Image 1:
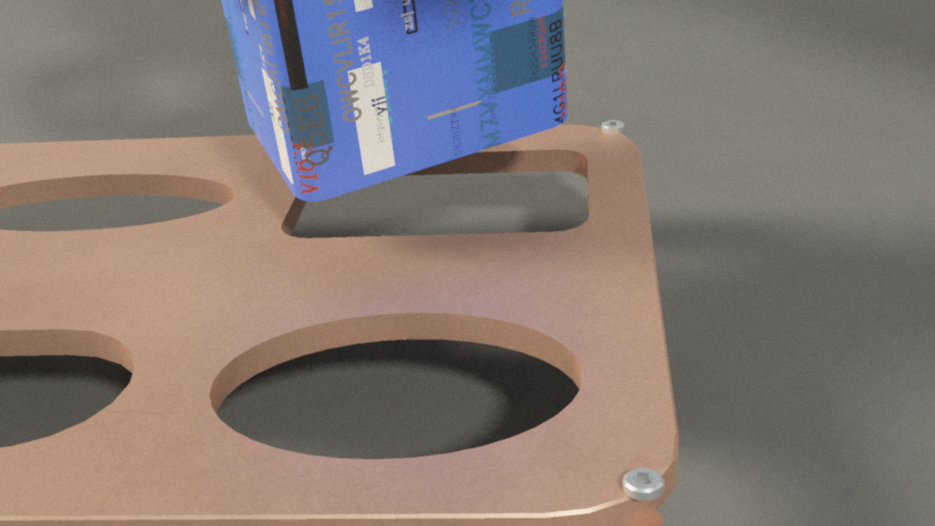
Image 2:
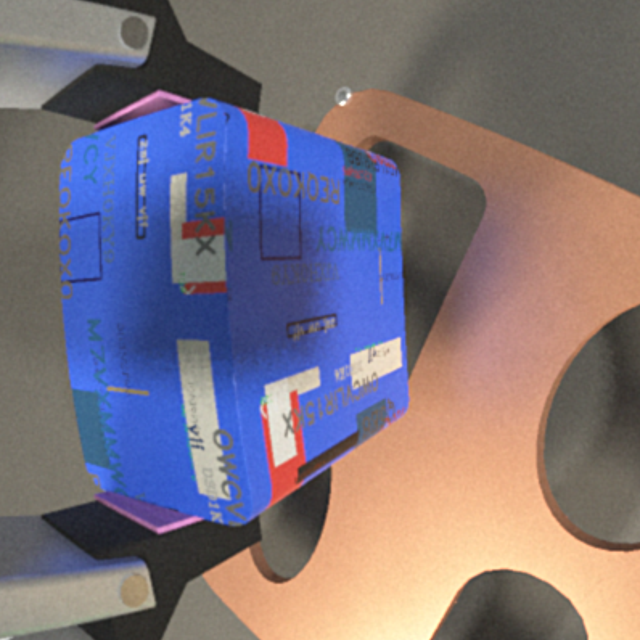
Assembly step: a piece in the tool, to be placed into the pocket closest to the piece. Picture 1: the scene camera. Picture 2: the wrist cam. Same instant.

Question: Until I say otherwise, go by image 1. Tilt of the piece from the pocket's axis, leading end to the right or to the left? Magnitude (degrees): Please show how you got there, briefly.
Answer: Leading end at (404, 116)
20 mm back along its center line: (393, 25)
If it were straight, that would be at (396, 18)
The difference has a component of 3.5 px to the left
At about 5.24 px/mm, that's 3.5 / 5.24 = 0.7 mm
Its back end leans asin(0.7 / 20) = 2° that way, so its leading end points to the right
Answer: Right, 2°
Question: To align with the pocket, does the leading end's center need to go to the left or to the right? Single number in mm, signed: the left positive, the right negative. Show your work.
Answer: Leading end at (404, 116), pocket at (440, 190)
Gap along the axis ≈ 16.9 mm
Pushed straight in, it lands at (411, 194)
Its miss has a component of 28.7 px to the left
Scale that way ≈ 4.87 px/mm
Offset = 28.7 / 4.87 = 5.9 mm
Answer: -5.9
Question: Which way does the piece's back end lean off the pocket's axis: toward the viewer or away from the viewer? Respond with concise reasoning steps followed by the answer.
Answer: If it were straight, the piece would be seen about 71° from end-on
It's seen about 60° from end-on
Its back end leans 71 - 60 = 11° toward the viewer, so its leading end points away from the viewer
Answer: Toward
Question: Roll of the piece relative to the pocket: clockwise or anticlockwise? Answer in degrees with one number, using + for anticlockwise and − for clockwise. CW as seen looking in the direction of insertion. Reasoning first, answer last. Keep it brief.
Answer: Across its leading end, its midline runs from (270, 157) to (531, 78)
Matched to the pocket, that would run from (266, 122) to (546, 111)
So it's rolled about 28° anticlockwise
Answer: 28
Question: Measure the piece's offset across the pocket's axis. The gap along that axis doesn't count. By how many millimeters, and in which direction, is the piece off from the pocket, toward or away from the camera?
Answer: 0.8 mm toward the camera
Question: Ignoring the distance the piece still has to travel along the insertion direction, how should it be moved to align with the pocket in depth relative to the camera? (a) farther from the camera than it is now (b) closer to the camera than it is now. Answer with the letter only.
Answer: a
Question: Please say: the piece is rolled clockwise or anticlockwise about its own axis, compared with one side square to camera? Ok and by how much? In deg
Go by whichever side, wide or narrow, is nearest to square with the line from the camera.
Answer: Anticlockwise, 18°
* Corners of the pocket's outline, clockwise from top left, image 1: (315, 157), (586, 148), (589, 230), (274, 239)
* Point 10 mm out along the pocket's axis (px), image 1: (436, 145)
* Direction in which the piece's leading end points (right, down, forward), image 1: [0.08, 0.79, 0.61]
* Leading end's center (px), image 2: (323, 291)
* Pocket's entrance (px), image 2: (372, 269)
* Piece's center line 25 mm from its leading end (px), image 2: (254, 301)
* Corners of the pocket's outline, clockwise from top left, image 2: (362, 128), (496, 189), (390, 421), (279, 335)
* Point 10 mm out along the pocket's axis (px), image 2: (347, 267)
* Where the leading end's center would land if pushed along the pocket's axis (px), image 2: (368, 293)
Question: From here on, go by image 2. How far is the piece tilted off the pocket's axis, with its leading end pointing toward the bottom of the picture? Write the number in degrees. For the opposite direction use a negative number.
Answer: -5
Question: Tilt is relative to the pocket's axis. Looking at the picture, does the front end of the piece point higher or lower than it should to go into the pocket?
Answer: higher
